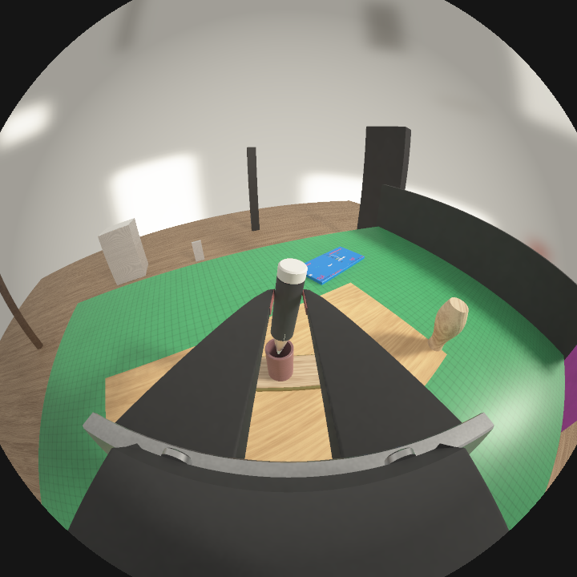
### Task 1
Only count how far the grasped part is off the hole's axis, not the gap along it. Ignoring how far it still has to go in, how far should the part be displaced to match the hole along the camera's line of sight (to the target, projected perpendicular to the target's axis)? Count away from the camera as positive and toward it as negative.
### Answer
+6.9 mm
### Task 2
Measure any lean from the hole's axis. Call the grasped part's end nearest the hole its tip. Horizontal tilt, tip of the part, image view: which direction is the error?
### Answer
Left
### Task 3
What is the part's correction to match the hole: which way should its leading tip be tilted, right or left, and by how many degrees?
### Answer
Right, 7 degrees
